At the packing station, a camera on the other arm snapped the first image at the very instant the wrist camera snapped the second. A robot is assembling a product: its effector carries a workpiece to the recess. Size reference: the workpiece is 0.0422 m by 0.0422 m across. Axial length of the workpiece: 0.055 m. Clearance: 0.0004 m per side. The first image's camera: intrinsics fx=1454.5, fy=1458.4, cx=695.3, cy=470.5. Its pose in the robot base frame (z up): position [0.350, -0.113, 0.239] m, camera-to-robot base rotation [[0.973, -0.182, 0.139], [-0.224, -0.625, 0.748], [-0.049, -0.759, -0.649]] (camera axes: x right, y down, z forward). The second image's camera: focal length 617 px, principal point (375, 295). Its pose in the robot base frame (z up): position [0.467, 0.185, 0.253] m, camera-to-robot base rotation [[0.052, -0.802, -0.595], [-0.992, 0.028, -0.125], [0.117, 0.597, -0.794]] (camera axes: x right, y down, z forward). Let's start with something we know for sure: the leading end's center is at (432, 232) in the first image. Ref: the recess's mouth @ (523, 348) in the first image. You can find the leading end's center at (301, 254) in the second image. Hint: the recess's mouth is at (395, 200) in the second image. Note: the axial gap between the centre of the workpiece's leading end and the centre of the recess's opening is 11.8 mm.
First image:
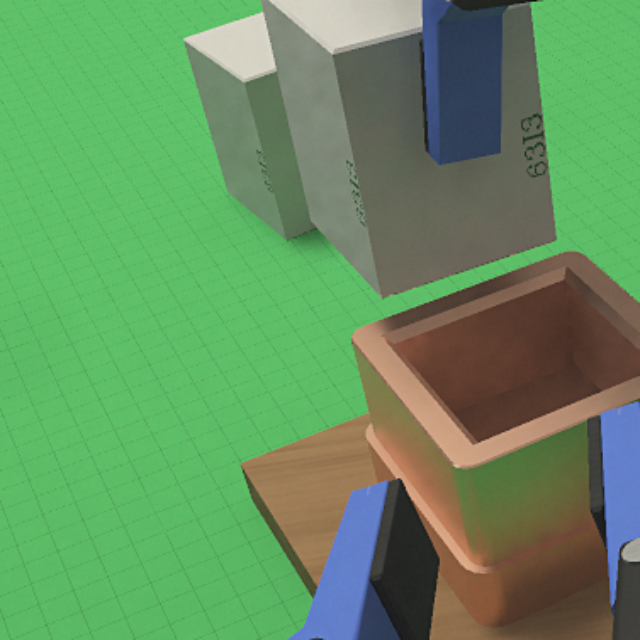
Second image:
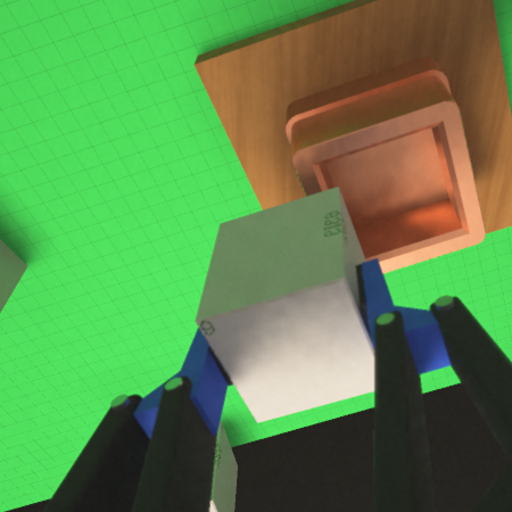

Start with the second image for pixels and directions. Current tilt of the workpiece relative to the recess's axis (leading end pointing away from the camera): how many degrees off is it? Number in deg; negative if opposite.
1.4
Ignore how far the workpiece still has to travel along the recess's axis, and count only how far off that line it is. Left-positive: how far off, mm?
36 mm
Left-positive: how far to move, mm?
-36 mm
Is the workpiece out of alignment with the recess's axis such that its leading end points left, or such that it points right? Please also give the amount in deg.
2.1 degrees right
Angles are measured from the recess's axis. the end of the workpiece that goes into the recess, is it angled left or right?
right
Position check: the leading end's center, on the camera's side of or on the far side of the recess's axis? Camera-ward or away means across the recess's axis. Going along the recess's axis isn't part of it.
Far side
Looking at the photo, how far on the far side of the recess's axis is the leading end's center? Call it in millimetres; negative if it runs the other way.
9
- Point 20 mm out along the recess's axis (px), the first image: (511, 270)
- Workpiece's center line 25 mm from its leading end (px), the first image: (414, 130)
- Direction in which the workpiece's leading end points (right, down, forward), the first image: [0.04, 0.79, 0.62]
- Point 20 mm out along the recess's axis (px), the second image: (403, 229)
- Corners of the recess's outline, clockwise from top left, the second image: (319, 167), (438, 128), (463, 230), (356, 264)
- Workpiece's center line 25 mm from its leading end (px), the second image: (299, 295)
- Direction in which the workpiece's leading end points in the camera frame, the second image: [-0.08, -0.58, 0.81]
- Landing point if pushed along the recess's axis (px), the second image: (300, 237)
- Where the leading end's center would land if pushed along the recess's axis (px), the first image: (440, 276)
